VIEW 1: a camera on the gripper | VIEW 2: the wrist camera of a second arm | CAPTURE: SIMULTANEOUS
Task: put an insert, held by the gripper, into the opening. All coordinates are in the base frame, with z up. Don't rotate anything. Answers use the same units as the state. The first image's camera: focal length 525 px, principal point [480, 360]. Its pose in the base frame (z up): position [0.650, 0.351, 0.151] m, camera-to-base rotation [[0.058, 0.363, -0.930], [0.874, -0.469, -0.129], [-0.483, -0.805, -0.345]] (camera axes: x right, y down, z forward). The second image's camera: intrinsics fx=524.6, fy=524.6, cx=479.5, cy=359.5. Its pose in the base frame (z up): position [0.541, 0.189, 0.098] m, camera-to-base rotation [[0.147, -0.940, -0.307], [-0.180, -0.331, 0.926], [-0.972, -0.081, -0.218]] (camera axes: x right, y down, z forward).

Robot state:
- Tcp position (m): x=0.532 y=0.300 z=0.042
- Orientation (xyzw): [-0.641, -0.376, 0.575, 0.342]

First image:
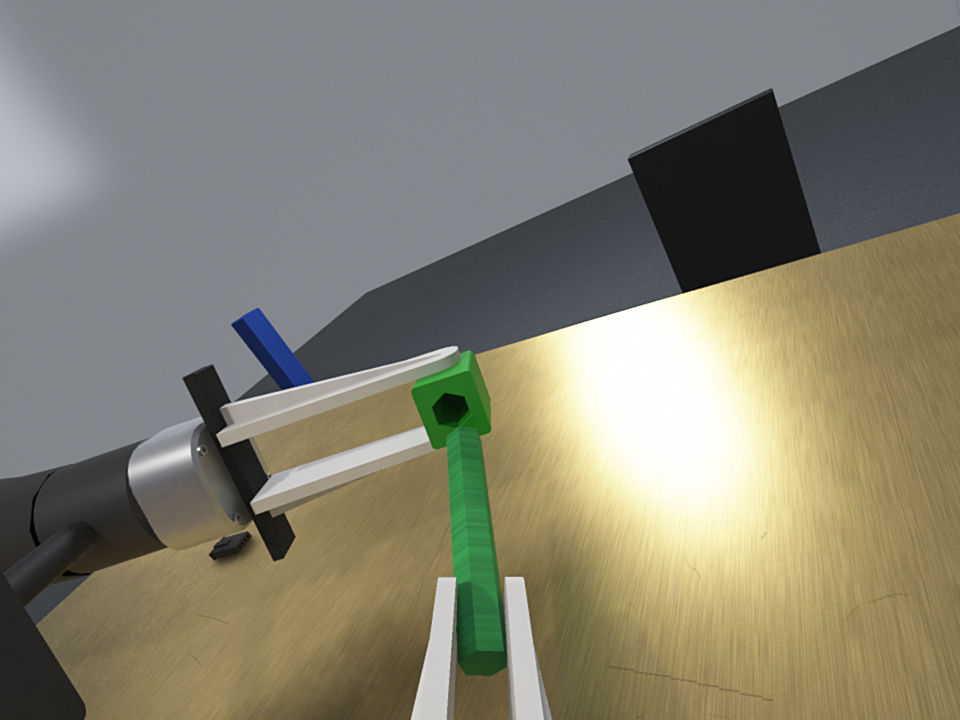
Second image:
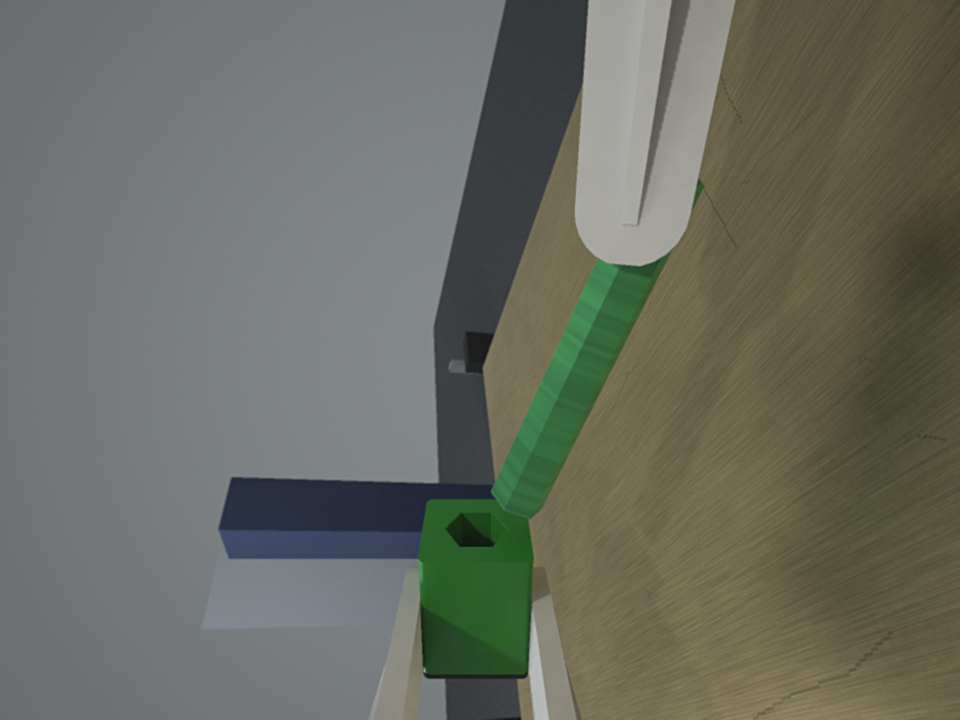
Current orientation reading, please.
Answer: [-0.641, -0.376, 0.575, 0.342]

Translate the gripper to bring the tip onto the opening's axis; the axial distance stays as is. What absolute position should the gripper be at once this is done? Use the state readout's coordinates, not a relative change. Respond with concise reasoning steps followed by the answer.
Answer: Now at x=0.532 y=0.300 z=0.042
Move by x=-0.002 y=0.000 z=0.011
x: 0.532 - 0.002 = 0.530
y: 0.300 + 0.000 = 0.300
z: 0.042 + 0.011 = 0.053
=> x=0.530 y=0.300 z=0.053
